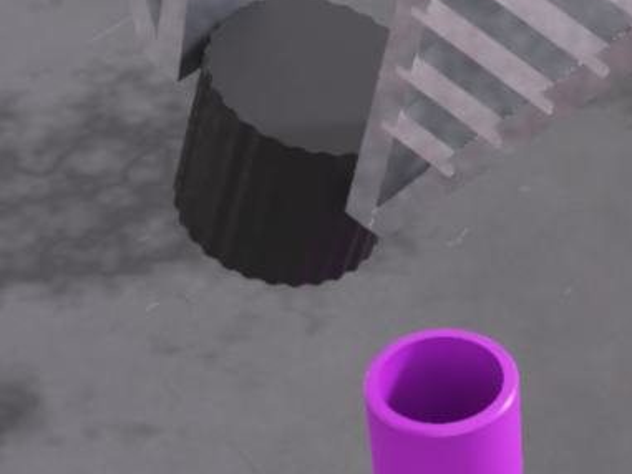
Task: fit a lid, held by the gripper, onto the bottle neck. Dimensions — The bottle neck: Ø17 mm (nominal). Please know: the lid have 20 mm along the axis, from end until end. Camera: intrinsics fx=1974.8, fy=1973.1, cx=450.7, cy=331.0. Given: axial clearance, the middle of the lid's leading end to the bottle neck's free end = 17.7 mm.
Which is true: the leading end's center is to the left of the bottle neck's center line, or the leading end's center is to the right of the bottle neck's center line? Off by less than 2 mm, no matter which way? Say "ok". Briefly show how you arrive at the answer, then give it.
Leading end at [278, 206], bottle neck at [440, 379]
Gap along the axis ≈ 17.7 mm
Pushed straight on, it lands at [295, 328]
Its miss has a component of 139.2 px left
Scale that way ≈ 9.0 px/mm
Offset = 139.2 / 9.0 = 15.5 mm
Answer: Left
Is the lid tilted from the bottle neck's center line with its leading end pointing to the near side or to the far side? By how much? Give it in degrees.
Far side, 9 deg
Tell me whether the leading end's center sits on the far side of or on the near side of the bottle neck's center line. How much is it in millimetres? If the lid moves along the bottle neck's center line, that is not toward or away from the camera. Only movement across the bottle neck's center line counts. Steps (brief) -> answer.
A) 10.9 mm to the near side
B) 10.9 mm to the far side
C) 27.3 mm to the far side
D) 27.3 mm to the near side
Leading end at [278, 206], bottle neck at [440, 379]
Gap along the axis ≈ 17.7 mm
Pushed straight on, it lands at [295, 328]
Its miss has a component of 66.3 px to the far side
Scale that way ≈ 6.09 px/mm
Offset = 66.3 / 6.09 = 10.9 mm
Answer: B
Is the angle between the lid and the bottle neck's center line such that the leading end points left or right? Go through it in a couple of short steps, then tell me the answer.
Leading end at [278, 206]
10 mm back along its center line: [297, 141]
If it were straight, that would be at [267, 130]
The difference has a component of 28.7 px right
At about 9.69 px/mm, that's 28.7 / 9.69 = 3.0 mm
Its top leans asin(3.0 / 10) = 17° that way, so its leading end points left
Answer: Left
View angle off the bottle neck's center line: 46 deg
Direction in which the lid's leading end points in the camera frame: [-0.26, 0.62, 0.74]
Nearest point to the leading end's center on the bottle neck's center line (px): [431, 255]
